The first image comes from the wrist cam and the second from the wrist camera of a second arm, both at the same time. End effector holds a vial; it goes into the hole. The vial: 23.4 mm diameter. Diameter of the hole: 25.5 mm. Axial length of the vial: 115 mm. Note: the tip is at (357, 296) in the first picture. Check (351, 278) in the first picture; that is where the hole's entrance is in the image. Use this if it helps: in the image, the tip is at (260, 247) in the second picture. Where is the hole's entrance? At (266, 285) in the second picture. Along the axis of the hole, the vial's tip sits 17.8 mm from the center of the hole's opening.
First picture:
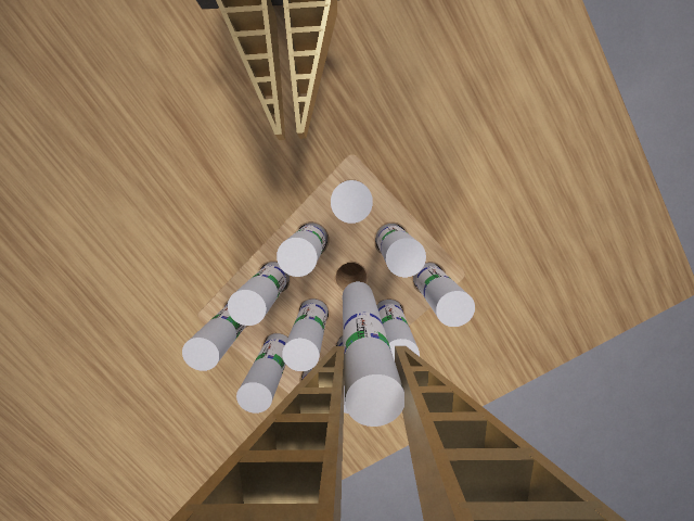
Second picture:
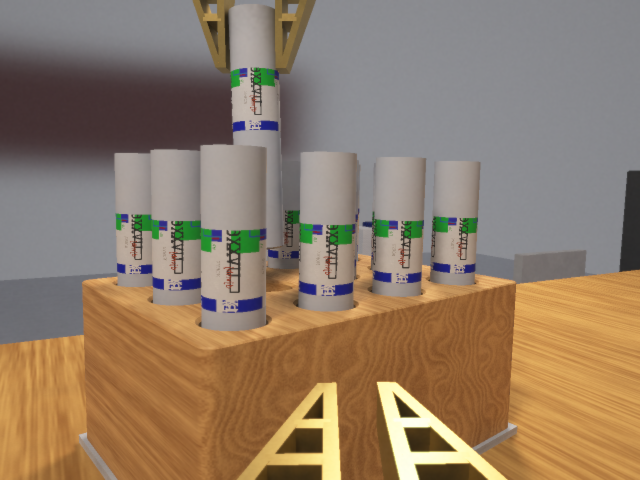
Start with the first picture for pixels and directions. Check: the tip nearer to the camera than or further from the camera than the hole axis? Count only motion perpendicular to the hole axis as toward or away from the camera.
further
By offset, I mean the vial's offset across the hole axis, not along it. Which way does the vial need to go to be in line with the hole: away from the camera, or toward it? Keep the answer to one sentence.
It needs to go toward the camera.
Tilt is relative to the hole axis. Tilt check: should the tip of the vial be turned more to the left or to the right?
right
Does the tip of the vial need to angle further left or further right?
Further right
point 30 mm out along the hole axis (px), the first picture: (351, 290)
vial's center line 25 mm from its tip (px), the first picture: (359, 308)
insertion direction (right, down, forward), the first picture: [0.00, -0.24, 0.97]
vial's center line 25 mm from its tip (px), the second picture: (259, 197)
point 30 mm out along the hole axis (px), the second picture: (267, 224)
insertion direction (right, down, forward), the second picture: [-0.02, 0.99, 0.10]
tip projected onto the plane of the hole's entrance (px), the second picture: (260, 281)
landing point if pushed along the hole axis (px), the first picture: (357, 288)
